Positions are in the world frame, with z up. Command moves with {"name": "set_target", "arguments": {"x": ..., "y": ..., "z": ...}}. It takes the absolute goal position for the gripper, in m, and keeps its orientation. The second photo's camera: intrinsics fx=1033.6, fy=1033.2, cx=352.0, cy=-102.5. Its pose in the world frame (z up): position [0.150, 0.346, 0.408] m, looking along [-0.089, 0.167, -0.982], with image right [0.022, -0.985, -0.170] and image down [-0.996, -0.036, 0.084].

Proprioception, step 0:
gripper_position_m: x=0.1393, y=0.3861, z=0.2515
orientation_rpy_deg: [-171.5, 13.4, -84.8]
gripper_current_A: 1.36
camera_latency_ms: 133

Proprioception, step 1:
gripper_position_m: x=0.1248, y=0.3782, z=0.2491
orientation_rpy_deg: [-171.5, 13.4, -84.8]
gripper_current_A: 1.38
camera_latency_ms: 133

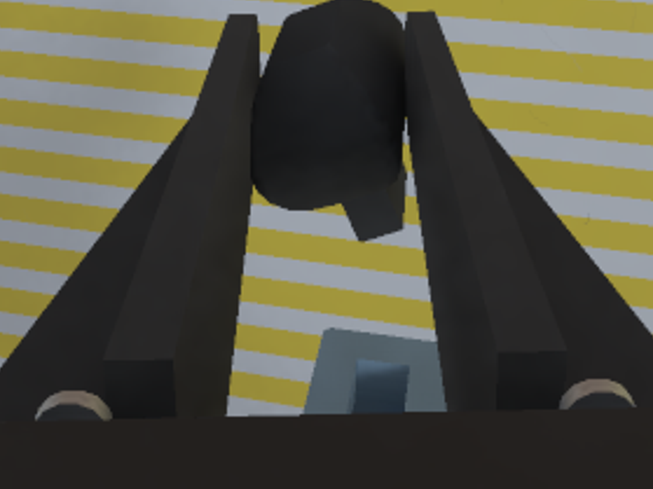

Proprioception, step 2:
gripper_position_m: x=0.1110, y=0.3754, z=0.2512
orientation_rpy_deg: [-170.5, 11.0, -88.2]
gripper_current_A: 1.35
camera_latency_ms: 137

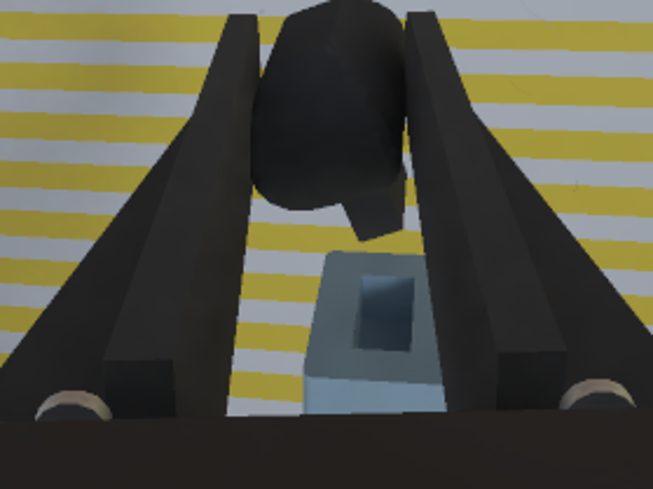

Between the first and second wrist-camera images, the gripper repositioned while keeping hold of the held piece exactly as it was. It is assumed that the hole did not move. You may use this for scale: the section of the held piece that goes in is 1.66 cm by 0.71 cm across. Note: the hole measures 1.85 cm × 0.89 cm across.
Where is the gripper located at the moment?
x=0.1110, y=0.3754, z=0.2512
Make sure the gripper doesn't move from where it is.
{"name": "set_target", "arguments": {"x": 0.1110, "y": 0.3754, "z": 0.2512}}
